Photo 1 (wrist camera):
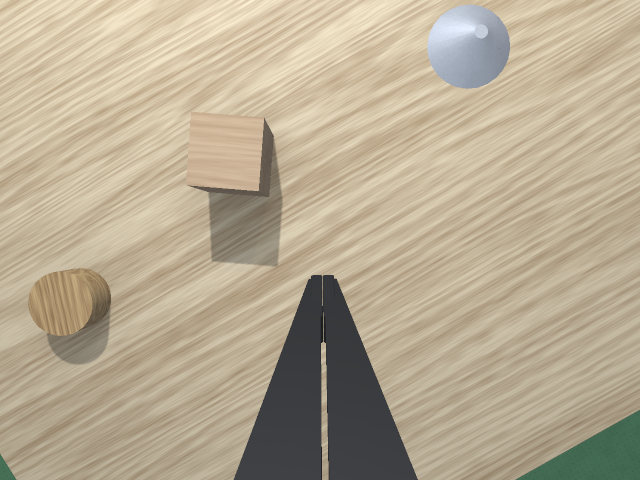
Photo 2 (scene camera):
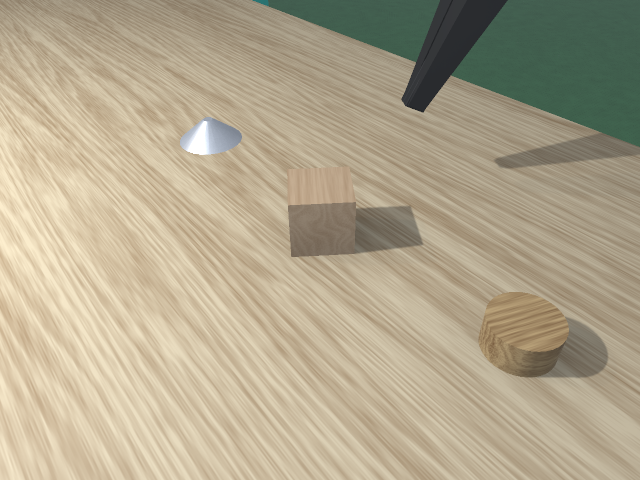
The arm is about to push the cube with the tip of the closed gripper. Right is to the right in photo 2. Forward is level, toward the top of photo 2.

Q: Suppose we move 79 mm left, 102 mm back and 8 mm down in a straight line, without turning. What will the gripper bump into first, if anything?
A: Nothing
